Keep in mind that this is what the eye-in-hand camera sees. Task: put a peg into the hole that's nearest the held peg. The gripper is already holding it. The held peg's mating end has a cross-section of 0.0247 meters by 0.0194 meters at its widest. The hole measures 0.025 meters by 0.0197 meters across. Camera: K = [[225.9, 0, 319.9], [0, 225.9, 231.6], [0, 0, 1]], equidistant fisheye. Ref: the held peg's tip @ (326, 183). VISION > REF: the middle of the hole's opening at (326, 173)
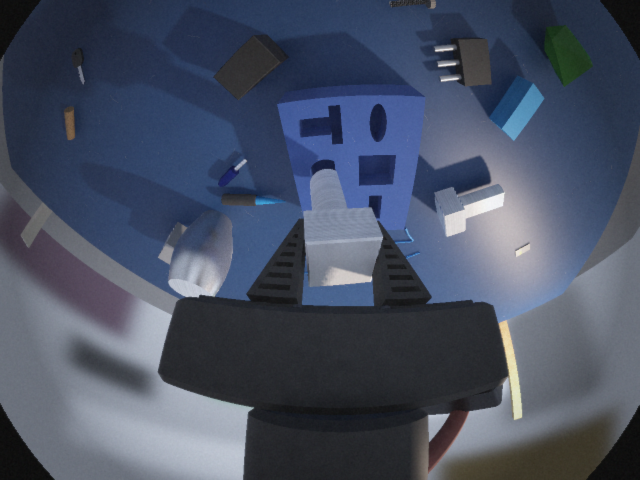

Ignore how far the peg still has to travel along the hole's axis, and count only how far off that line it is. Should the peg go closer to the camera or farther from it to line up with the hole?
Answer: Closer
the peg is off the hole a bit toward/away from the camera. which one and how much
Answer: away, 2.5 mm
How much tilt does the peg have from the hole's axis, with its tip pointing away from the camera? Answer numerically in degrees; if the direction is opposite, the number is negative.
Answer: 6
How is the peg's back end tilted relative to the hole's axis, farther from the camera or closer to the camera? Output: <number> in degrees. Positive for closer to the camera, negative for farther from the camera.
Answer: 6
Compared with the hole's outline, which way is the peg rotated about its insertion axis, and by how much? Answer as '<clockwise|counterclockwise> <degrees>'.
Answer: clockwise 6
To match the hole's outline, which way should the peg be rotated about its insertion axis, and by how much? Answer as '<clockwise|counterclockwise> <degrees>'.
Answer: counterclockwise 6
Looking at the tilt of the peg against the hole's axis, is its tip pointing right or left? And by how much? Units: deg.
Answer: left, 7 deg
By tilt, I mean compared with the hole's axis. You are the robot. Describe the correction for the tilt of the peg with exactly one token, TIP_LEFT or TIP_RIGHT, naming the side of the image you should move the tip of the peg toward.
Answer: TIP_RIGHT
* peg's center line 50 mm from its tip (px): (335, 229)
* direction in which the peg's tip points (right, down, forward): [-0.08, -0.68, 0.73]
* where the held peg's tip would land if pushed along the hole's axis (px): (326, 176)
